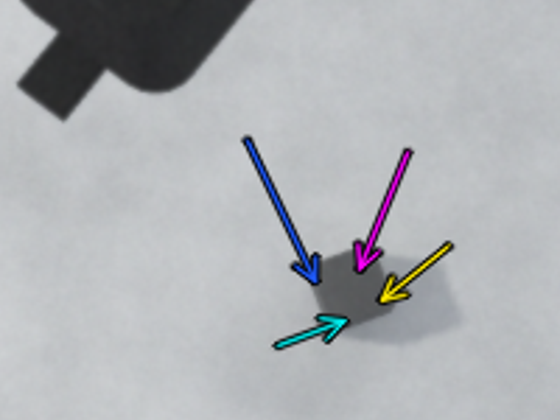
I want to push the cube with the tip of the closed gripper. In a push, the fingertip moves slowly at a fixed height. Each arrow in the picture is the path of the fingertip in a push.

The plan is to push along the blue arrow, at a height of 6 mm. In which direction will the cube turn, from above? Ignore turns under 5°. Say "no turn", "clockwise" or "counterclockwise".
counterclockwise
